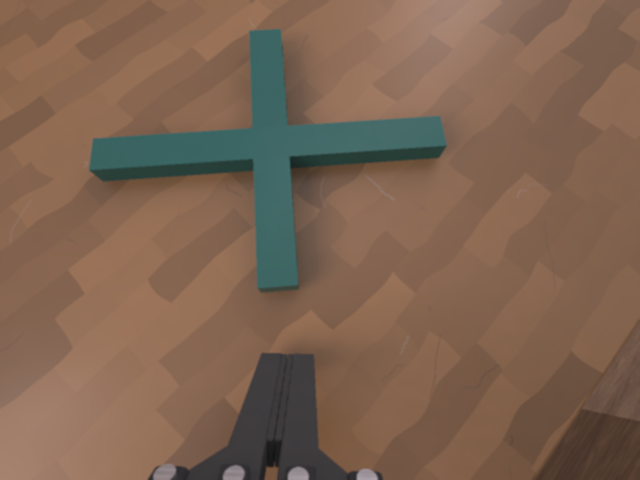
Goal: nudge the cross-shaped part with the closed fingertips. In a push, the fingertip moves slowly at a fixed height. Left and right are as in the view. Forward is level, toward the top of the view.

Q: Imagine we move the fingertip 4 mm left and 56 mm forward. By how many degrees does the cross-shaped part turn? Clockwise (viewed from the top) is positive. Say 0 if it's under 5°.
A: 0
